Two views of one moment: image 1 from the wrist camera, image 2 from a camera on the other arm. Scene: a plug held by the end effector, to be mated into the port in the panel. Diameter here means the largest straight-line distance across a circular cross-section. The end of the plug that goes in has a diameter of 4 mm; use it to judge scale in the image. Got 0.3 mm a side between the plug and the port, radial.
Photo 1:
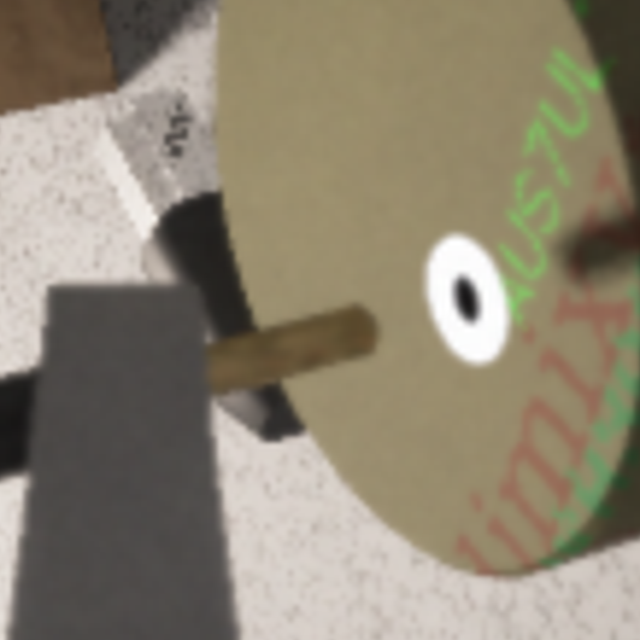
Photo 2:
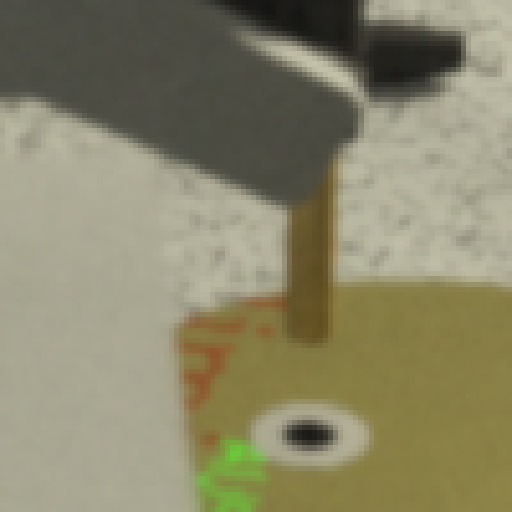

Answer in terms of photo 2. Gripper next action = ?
It's lined up and straight, so guide it straight in.
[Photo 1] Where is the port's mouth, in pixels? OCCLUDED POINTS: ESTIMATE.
(467, 299)
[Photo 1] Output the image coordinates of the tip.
(368, 327)
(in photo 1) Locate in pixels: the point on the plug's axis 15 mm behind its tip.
(193, 375)
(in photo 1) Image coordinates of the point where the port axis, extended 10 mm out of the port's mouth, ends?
(356, 329)
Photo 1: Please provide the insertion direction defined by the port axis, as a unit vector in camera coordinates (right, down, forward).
[0.89, -0.24, 0.40]
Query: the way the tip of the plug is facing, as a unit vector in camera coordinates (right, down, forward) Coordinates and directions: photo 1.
[0.89, -0.24, 0.40]
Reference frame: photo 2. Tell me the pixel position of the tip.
(308, 337)
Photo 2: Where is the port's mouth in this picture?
(309, 435)
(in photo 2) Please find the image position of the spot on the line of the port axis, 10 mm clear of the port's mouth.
(311, 327)
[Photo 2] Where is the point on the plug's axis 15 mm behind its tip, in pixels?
(313, 166)
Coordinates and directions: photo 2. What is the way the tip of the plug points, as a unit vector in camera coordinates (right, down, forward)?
[0.02, 0.86, 0.50]
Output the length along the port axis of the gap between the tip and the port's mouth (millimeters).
9
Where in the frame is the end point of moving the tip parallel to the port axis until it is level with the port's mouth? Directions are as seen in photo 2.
(306, 435)
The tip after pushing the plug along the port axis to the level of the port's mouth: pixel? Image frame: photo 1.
(468, 300)
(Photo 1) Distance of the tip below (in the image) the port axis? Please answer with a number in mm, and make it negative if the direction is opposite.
0
